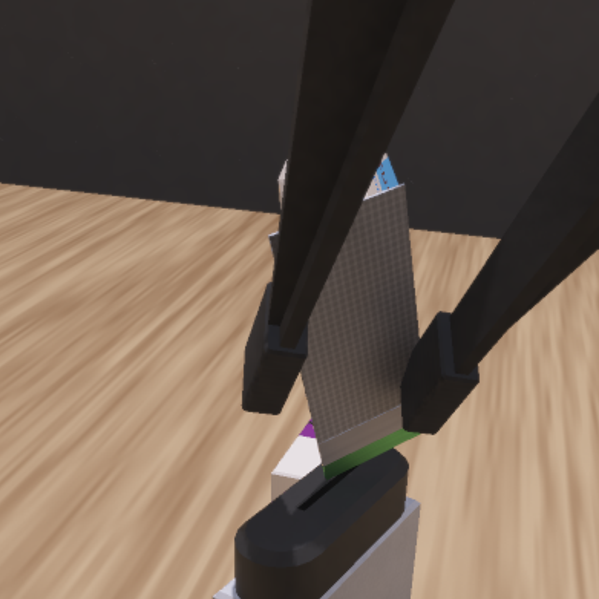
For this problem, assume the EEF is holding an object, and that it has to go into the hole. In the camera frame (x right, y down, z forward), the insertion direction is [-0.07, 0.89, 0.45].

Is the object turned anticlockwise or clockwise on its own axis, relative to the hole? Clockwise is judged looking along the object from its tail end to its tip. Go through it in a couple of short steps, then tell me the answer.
Across its tip, its midline runs from [327, 478] to [426, 429]
Matched to the hole, that would run from [348, 494] to [404, 415]
So it's rolled about 32° clockwise
So: Clockwise
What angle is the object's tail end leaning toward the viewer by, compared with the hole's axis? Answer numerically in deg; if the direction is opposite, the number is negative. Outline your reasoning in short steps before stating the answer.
If it were straight, the object would be seen about 59° from end-on
It's seen about 42° from end-on
Its tail end leans 59 - 42 = 17° toward the viewer, so its tip points away from the viewer
So: 17
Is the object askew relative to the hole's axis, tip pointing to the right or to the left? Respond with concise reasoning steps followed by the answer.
Tip at [377, 453]
30 mm back along its center line: [358, 335]
If it were straight, that would be at [389, 308]
The difference has a component of 29.2 px to the left
At about 5.78 px/mm, that's 29.2 / 5.78 = 5.1 mm
Its tail end leans asin(5.1 / 30) = 10° that way, so its tip points to the right
So: Right
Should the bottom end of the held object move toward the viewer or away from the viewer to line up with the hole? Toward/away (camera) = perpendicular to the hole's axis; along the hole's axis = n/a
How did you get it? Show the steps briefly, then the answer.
Tip at [377, 453], hole at [335, 479]
Gap along the axis ≈ 3.5 mm
Pushed straight in, it lands at [376, 469]
Its miss has a component of 12.5 px away from the viewer
Scale that way ≈ 2.77 px/mm
Offset = 12.5 / 2.77 = 4.5 mm
So: Toward
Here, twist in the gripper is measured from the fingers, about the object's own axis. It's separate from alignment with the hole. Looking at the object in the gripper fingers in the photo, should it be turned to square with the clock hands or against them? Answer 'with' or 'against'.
with
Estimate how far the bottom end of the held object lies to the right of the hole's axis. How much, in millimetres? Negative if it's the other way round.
7.7
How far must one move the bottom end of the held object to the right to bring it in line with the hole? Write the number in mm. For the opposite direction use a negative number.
-7.7
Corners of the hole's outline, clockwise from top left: [296, 506], [363, 452], [370, 454], [304, 509]
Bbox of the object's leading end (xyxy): [326, 428, 427, 479]
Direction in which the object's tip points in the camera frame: [0.10, 0.71, 0.69]
